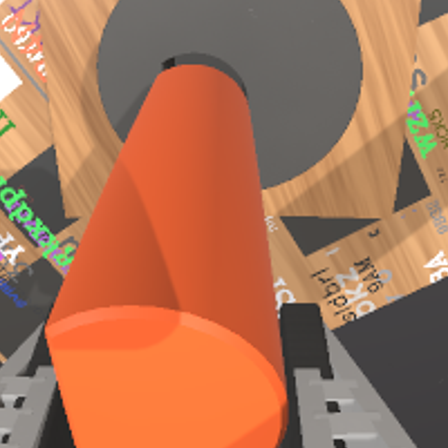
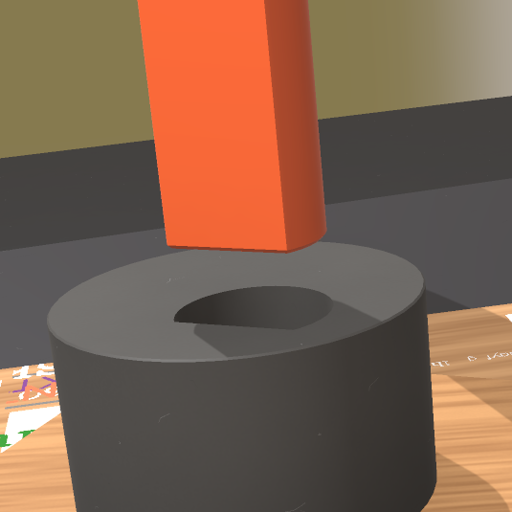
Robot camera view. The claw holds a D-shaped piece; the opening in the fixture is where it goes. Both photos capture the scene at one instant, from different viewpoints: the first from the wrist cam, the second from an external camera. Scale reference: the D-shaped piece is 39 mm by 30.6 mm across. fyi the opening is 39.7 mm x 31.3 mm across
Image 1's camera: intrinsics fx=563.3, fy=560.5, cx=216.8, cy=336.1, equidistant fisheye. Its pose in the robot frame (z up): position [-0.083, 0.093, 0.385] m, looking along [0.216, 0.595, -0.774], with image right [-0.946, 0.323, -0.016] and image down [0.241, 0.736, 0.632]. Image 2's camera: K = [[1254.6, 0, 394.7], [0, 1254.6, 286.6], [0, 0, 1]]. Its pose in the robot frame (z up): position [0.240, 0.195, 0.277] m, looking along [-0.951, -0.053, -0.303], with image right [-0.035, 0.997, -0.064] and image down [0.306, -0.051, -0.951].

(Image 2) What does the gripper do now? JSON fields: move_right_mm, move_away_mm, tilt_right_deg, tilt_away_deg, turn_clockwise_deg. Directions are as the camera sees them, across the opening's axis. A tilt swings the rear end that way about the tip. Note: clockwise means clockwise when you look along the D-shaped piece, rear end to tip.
{"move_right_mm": -0.3, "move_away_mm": -0.2, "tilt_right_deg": 0, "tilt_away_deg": 0, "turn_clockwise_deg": 0}
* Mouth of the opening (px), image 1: (194, 103)
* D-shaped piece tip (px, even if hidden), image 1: (192, 118)
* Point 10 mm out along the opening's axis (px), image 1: (193, 111)
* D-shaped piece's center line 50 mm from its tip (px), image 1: (183, 172)
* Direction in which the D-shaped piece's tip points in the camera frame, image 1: [0.01, -0.63, 0.77]
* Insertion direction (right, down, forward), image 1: [0.02, -0.63, 0.77]
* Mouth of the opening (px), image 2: (254, 310)
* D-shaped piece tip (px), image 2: (247, 239)
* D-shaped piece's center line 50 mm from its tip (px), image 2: (226, 32)
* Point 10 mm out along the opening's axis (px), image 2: (250, 272)
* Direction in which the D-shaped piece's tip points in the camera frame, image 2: [0.06, 0.95, 0.30]
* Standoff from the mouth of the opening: 18.3 mm
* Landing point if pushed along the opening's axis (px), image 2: (255, 310)
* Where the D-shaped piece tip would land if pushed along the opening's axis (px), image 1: (195, 104)
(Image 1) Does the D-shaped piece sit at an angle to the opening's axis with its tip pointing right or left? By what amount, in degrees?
0 deg
